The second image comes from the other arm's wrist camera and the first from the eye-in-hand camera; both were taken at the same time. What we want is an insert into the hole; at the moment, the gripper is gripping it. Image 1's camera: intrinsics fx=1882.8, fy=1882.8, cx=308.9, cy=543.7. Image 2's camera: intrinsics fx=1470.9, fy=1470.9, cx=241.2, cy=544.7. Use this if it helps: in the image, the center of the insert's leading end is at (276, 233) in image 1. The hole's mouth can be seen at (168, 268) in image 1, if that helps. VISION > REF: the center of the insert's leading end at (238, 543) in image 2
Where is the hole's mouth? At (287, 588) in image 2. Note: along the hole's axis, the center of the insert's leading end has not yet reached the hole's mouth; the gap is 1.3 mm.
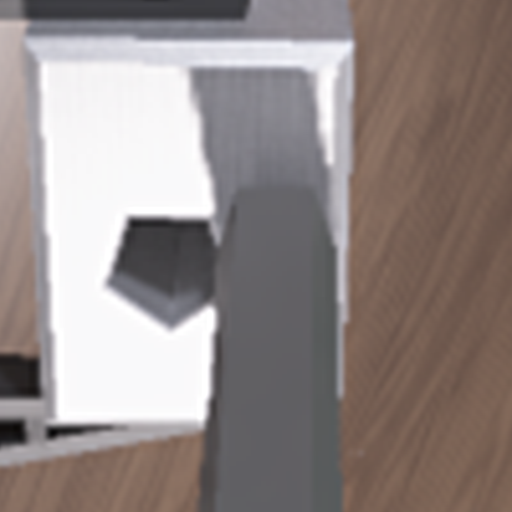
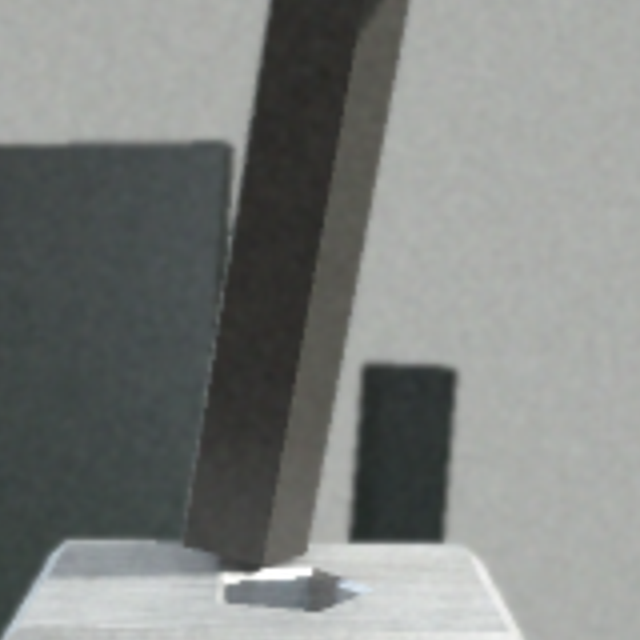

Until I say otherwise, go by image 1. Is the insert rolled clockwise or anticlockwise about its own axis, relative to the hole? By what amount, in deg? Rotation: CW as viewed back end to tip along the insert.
3 deg anticlockwise

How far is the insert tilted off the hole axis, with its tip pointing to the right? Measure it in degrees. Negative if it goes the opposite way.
1

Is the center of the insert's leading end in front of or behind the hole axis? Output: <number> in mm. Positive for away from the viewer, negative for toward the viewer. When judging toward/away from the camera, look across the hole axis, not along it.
-6.0

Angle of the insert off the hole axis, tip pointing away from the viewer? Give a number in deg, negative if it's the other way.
-9

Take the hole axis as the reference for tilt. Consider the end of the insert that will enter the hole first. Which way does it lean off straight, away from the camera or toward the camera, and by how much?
Toward the camera, 9°
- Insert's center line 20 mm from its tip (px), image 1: (273, 327)
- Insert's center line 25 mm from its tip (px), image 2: (277, 317)
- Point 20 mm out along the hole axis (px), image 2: (291, 391)
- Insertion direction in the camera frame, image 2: [-0.01, 0.97, 0.24]
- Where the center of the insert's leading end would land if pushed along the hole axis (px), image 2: (238, 555)
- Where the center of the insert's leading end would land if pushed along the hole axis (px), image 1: (276, 228)

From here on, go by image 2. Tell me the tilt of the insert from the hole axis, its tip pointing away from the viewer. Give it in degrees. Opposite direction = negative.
1

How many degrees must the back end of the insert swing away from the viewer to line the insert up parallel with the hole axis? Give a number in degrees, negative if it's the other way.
1
